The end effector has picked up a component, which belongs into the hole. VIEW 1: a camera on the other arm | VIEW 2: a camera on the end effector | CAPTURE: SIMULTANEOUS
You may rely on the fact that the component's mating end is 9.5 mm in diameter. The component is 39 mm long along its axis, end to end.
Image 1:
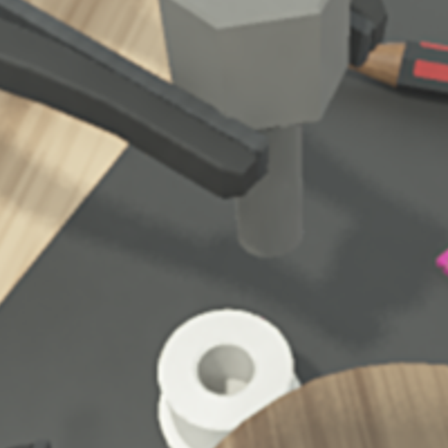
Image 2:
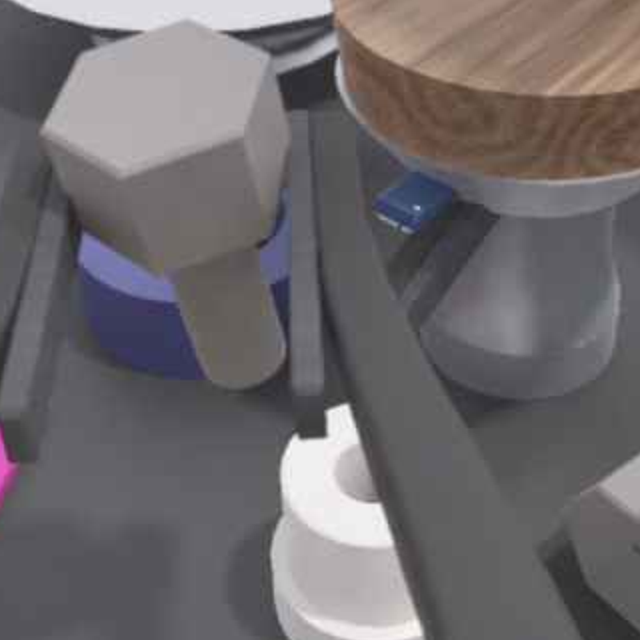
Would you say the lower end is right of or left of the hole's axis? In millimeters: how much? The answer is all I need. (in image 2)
14 mm left

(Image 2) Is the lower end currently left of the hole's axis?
yes

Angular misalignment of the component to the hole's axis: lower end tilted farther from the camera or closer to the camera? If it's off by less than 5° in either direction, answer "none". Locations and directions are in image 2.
farther

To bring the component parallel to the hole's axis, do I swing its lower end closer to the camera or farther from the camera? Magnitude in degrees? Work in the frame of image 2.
7° closer

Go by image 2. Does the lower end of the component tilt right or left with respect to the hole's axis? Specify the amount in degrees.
8° right

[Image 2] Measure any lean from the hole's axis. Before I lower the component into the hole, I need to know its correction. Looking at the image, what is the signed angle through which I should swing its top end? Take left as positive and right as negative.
-8°
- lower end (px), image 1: [271, 239]
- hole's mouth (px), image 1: [225, 367]
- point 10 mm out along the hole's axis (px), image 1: [220, 336]
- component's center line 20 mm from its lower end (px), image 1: [263, 121]
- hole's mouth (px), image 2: [374, 467]
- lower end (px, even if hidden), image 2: [244, 358]
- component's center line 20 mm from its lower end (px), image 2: [203, 233]
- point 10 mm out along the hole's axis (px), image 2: [373, 407]
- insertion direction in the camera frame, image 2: [0.04, 0.82, 0.58]
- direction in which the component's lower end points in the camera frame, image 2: [0.17, 0.72, 0.67]
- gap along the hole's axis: 19 mm
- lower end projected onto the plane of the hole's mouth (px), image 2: [256, 474]
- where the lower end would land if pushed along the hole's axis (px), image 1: [273, 306]

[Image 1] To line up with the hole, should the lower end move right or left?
left
